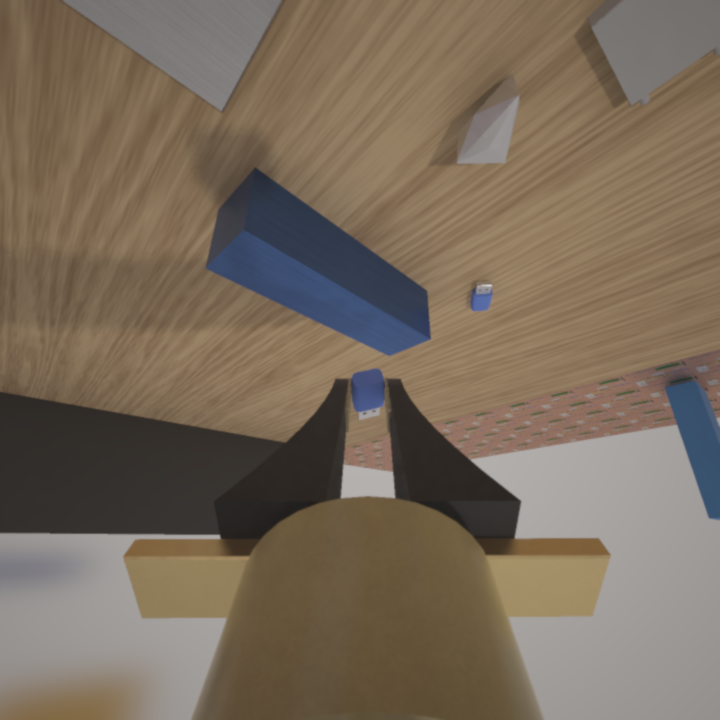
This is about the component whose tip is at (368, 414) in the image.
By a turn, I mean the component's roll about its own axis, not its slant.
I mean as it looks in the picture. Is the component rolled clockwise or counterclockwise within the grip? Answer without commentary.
Counterclockwise

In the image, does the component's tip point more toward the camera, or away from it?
Away

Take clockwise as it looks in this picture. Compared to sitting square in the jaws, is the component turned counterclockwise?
Yes
